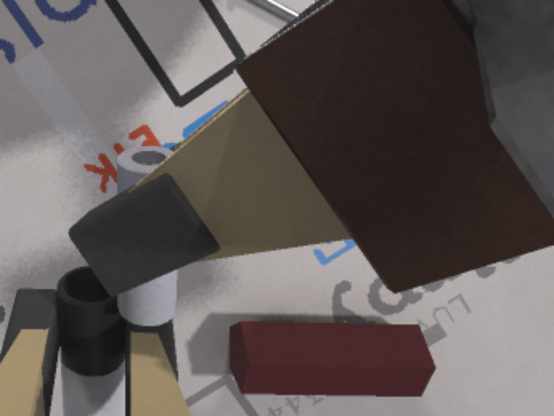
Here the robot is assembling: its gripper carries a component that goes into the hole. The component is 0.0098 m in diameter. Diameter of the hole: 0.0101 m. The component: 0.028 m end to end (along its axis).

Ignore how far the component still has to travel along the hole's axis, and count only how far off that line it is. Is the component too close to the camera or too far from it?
Too close
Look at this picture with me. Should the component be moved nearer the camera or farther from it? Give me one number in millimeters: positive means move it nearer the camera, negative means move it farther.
-6 mm
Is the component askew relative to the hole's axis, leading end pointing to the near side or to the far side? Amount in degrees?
0 degrees
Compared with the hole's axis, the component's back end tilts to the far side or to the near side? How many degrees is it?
0 degrees
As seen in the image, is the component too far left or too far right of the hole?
Too far right
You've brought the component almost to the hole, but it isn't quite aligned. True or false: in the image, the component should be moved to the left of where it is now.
True
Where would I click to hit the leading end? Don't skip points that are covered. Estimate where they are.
x=147, y=306
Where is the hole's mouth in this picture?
x=91, y=284
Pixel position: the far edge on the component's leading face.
x=145, y=289
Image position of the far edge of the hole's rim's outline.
x=92, y=268
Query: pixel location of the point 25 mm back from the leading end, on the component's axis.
x=148, y=174
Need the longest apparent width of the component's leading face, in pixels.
57 px
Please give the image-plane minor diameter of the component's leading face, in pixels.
37 px
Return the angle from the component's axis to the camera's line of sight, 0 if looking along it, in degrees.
52 degrees
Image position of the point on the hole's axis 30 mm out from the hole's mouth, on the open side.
x=87, y=130
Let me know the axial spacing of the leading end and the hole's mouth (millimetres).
0 mm
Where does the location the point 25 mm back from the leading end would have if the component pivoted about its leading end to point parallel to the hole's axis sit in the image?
x=149, y=174
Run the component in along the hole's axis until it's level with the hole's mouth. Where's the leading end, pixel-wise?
x=146, y=307
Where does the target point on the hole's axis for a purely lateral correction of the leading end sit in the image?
x=91, y=283
